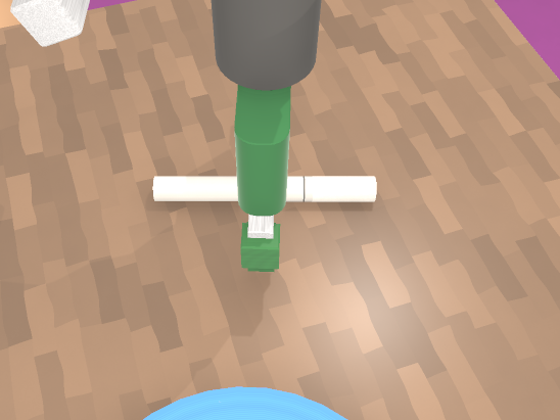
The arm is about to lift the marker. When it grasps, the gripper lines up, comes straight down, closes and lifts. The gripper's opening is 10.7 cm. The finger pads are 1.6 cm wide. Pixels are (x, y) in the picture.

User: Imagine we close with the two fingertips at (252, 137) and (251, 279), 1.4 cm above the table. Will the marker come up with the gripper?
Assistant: No.
